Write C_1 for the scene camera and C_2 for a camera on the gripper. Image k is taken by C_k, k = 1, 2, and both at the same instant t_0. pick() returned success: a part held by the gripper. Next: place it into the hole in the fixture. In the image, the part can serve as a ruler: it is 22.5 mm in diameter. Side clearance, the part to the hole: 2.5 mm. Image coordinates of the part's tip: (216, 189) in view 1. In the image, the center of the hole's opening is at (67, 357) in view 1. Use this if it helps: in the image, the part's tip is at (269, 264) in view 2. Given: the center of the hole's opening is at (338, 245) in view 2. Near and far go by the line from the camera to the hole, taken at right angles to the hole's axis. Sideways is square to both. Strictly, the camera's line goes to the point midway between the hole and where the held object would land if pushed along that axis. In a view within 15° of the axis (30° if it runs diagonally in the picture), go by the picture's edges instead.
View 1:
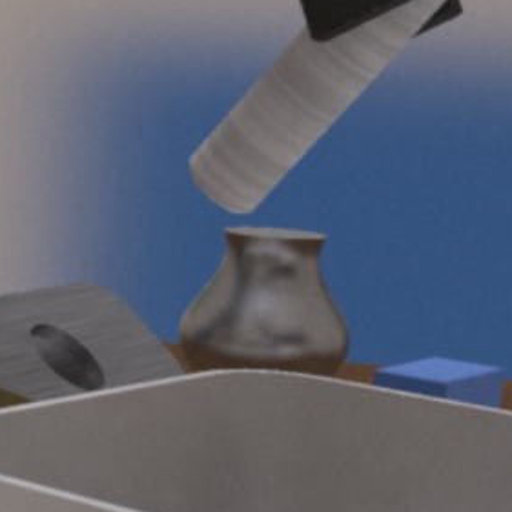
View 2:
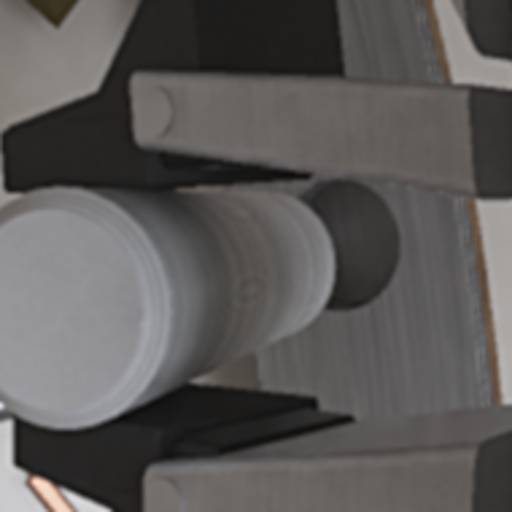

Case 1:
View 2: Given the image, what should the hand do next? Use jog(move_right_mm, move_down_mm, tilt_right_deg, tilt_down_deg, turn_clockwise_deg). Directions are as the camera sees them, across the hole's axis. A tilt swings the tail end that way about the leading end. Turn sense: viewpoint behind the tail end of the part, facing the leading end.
jog(-0.6, -0.5, 0, 0, 0)
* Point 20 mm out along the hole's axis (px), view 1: (109, 310)
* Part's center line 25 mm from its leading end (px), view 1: (277, 121)
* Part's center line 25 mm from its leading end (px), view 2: (228, 273)
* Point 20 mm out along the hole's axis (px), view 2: (321, 248)
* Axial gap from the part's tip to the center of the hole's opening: 67.2 mm
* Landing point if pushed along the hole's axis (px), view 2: (341, 247)
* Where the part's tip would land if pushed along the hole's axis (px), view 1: (67, 355)

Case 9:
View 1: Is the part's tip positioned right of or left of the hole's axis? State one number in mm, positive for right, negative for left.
-0.3

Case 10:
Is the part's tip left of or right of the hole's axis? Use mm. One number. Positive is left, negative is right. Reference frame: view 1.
0.3
